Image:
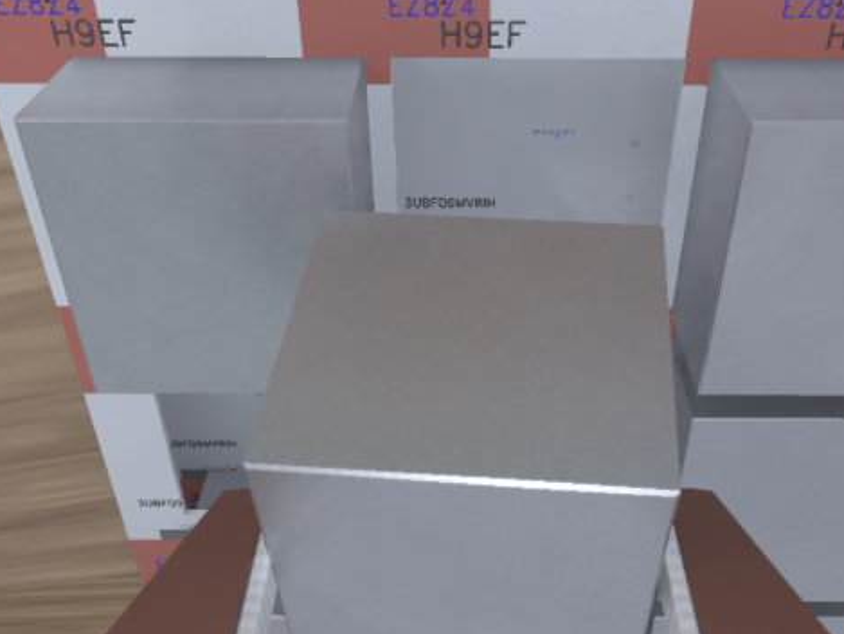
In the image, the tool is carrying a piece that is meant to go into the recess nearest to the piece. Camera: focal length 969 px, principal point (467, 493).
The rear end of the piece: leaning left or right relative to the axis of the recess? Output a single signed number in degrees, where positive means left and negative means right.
6
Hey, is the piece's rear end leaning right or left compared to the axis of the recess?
Left
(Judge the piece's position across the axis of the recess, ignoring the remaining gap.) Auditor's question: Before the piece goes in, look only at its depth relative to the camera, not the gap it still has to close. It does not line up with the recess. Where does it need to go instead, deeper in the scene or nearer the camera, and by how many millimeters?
Nearer the camera, 9.0 mm
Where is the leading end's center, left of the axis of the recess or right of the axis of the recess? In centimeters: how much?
Left, 0.93 cm
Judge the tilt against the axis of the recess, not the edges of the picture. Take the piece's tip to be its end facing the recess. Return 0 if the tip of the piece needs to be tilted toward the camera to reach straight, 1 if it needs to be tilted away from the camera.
1
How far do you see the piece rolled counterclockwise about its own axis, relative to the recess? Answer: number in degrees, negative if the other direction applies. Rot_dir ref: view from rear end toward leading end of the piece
0
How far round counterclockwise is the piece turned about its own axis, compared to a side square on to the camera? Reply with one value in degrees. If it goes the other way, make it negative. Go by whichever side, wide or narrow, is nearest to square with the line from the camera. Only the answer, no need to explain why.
4
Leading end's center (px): (490, 345)
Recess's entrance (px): (531, 199)
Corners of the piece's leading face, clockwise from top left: (325, 208), (663, 223), (623, 455), (356, 439)
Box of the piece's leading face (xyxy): [325, 208, 663, 455]
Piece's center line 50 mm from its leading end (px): (462, 585)
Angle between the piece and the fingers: 10°
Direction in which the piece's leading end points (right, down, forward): [0.09, -0.76, 0.64]
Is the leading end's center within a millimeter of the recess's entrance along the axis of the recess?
No
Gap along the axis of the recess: 3.66 cm
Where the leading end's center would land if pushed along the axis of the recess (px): (487, 246)
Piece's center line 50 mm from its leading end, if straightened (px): (497, 548)
